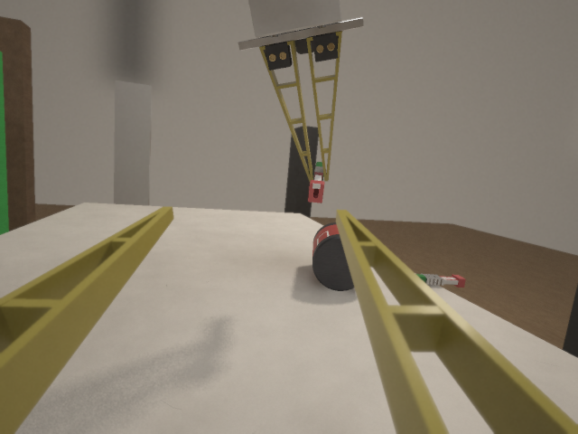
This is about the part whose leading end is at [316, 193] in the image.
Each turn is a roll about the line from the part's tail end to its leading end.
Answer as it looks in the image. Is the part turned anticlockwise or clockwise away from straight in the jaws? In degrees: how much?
Clockwise, 13 degrees
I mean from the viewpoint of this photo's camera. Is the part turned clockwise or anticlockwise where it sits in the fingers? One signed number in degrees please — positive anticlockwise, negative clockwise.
-13
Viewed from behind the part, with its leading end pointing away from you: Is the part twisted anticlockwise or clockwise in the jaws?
Anticlockwise
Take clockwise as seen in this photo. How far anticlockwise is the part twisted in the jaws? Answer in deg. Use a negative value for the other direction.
-13
